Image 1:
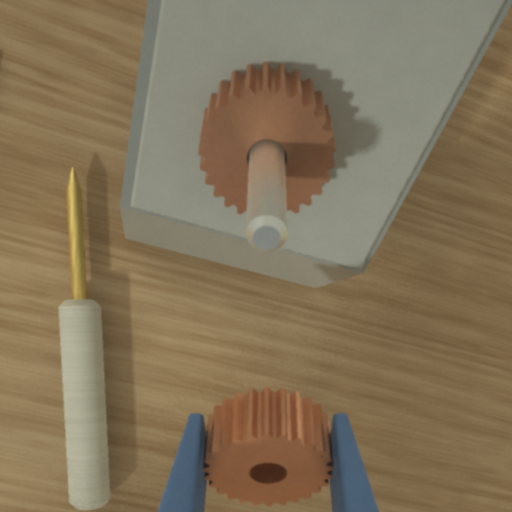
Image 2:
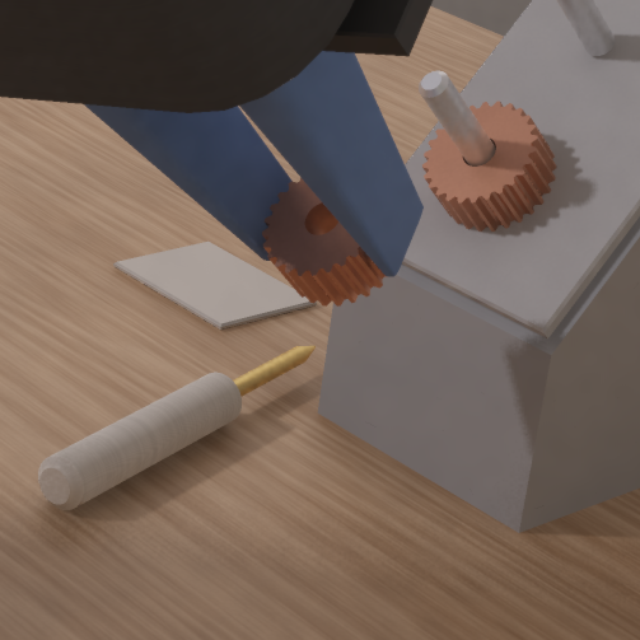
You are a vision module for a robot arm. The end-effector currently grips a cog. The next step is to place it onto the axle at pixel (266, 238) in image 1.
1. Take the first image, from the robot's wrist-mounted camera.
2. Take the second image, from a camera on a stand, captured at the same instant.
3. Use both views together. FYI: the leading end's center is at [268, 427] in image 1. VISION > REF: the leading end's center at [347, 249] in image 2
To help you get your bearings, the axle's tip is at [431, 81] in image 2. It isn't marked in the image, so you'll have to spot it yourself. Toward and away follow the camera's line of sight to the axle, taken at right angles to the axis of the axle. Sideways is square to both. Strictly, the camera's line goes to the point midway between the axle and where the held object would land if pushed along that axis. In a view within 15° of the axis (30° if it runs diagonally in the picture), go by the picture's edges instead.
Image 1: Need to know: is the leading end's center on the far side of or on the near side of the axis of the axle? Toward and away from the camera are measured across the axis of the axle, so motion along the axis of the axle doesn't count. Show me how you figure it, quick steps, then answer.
Image 1: leading end at [268, 427], axle at [266, 238]
Image 2: leading end at [347, 249], axle at [431, 81]
Let g be the gap along the axis, d the offset away from image 1's camera, and s the offset to the right in image 1
s ≈ 0.3 mm
In image 1 it looks 40.1 mm out along the axis: 0.55 g + 0.83 d = 40.1
In image 2 it looks -18.8 mm out along the axis: 0.69 g - 0.49 d - 0.53 s = -18.8
Solving: g = 5.0 mm, d = 45.0 mm
Answer: Far side
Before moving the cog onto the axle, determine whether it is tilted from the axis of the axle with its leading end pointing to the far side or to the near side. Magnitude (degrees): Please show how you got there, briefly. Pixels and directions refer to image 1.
If it were straight, the cog would be seen about 52° from end-on
It's seen about 52° from end-on
Its back end leans 52 - 52 = 0°
Answer: 0 degrees
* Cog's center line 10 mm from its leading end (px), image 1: [268, 466]
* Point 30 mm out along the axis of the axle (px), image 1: [266, 371]
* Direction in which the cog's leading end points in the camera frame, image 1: [0.00, -0.75, 0.66]
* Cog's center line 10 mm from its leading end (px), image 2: [326, 223]
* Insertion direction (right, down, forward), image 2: [0.48, 0.54, 0.69]
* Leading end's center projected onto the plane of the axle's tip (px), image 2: [356, 261]
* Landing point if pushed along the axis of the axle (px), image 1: [268, 411]
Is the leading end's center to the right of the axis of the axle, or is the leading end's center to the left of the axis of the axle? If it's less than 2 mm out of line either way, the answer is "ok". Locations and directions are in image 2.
Left
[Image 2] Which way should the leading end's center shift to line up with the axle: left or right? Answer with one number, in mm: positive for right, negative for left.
34.5
